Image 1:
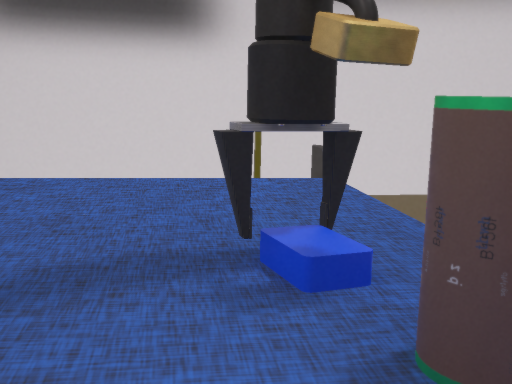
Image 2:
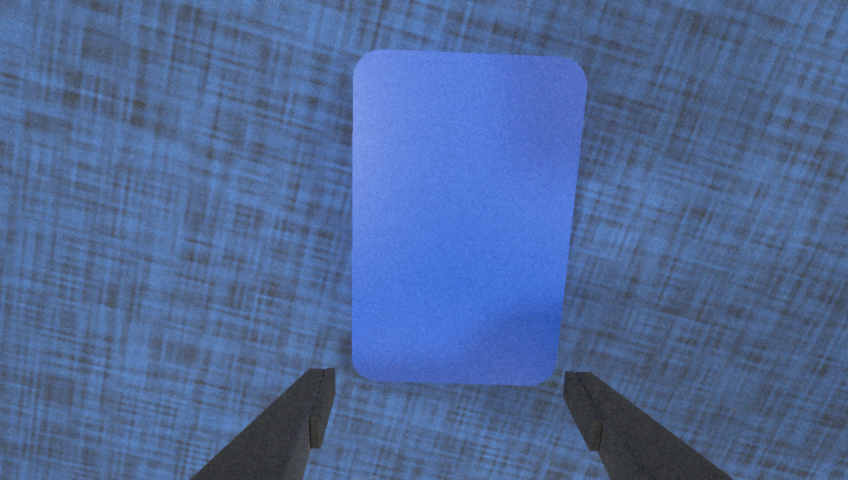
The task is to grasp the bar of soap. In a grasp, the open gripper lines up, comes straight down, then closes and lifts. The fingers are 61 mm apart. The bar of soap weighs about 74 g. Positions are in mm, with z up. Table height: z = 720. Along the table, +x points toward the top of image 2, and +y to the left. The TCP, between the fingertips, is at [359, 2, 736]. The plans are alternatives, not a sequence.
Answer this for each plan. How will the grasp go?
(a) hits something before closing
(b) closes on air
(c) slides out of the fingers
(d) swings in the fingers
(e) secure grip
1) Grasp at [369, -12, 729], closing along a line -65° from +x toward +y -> c
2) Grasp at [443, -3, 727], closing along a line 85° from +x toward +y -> c
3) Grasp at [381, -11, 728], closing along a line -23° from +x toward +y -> a
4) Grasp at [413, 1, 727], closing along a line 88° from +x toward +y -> e
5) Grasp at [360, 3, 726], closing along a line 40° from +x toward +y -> a
